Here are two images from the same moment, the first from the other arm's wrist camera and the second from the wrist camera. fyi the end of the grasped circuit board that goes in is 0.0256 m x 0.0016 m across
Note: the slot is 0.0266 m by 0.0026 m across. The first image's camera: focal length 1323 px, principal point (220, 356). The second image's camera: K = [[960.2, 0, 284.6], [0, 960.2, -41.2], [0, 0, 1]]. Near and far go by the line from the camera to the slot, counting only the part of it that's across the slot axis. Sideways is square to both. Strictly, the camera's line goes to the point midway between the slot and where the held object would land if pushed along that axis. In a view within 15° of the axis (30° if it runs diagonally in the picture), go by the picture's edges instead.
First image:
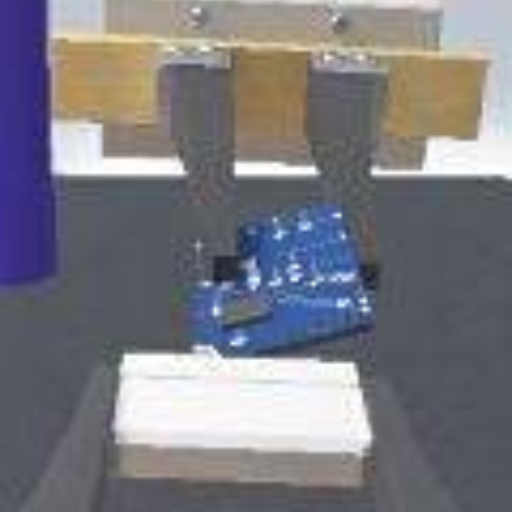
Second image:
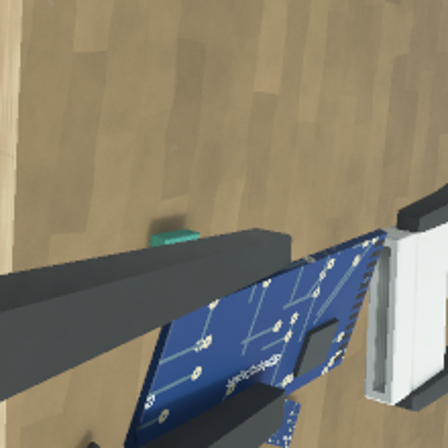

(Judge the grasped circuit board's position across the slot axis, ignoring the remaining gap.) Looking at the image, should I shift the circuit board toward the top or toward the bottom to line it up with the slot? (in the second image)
Shift it toward the bottom of the image.
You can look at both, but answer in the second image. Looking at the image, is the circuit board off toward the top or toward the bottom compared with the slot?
It's off toward the top of the image.
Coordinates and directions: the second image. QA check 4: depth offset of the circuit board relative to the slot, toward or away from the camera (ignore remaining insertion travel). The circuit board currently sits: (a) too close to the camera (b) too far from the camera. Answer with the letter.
a
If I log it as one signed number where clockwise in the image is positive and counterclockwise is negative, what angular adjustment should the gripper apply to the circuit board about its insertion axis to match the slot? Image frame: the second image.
-18°
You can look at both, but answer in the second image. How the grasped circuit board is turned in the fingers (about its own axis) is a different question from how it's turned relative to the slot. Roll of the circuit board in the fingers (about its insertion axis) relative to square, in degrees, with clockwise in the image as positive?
18°
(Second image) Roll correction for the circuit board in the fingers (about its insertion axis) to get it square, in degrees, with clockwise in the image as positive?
-18°
